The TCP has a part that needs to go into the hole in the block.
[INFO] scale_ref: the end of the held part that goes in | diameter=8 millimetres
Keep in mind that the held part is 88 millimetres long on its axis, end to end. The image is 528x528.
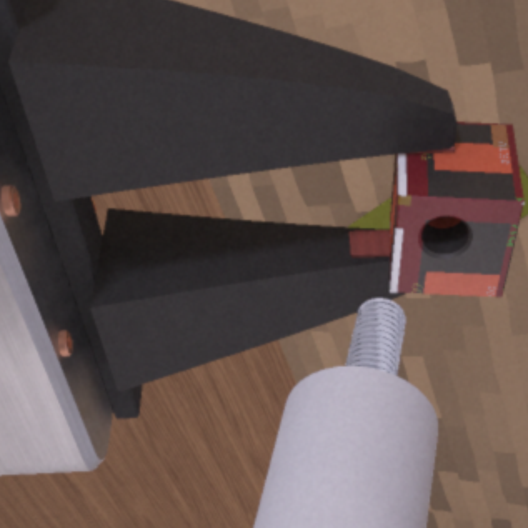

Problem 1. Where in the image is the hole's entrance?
[445, 237]
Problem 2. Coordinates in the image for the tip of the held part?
[381, 316]
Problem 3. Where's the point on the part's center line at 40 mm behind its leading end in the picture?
[343, 515]
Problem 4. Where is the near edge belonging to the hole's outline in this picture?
[445, 218]
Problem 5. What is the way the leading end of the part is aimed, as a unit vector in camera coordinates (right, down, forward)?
[0.14, -0.76, 0.64]
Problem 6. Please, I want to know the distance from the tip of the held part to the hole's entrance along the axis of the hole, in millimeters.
29.1 mm
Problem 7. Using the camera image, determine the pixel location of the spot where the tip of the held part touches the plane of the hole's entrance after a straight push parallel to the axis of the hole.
[382, 202]
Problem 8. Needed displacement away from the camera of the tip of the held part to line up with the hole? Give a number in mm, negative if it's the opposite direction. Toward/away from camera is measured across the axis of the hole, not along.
8.5
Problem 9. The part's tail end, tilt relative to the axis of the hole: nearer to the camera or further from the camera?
Nearer
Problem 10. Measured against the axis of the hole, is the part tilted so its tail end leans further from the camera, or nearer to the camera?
Nearer
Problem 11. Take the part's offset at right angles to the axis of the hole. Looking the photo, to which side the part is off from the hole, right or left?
Left
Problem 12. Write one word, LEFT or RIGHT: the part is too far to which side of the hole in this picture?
LEFT
